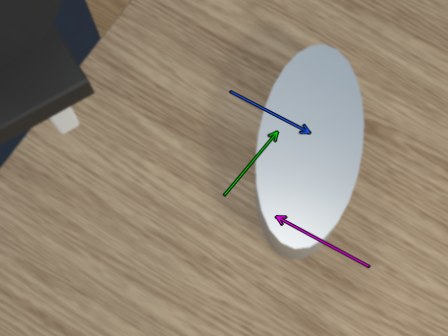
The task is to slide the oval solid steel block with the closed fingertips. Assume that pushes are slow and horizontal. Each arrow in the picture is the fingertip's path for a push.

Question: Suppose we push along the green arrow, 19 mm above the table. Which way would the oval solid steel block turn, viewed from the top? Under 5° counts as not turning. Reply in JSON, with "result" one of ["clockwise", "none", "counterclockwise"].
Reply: {"result": "clockwise"}
